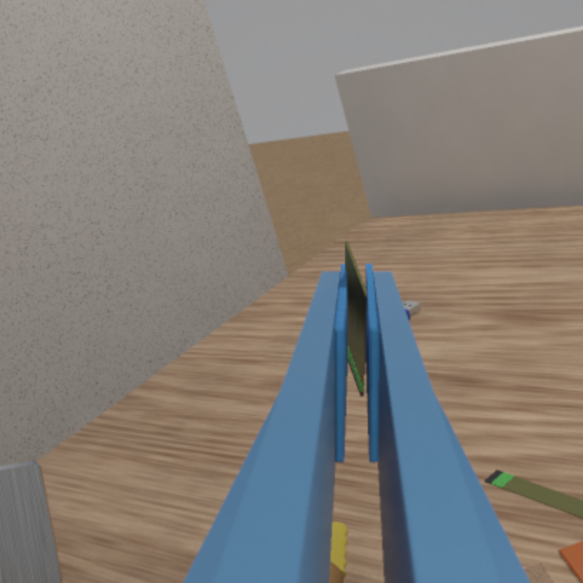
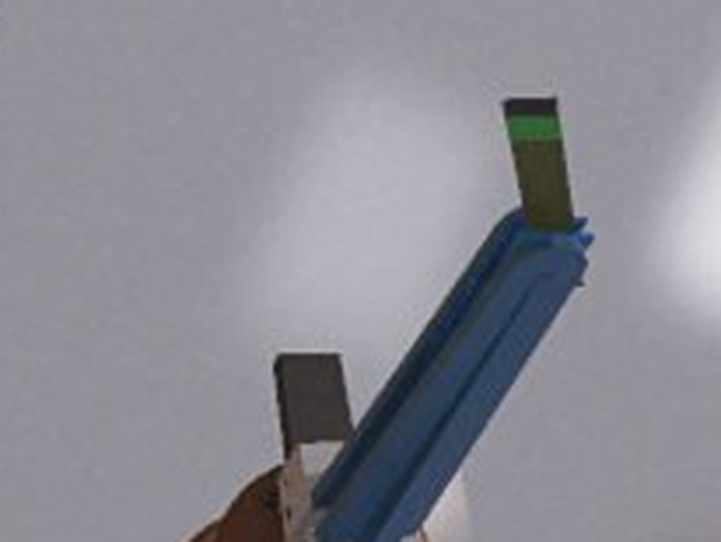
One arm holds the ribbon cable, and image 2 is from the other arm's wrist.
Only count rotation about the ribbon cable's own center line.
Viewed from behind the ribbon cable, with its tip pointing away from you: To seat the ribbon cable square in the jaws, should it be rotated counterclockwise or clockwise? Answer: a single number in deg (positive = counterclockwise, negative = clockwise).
-20
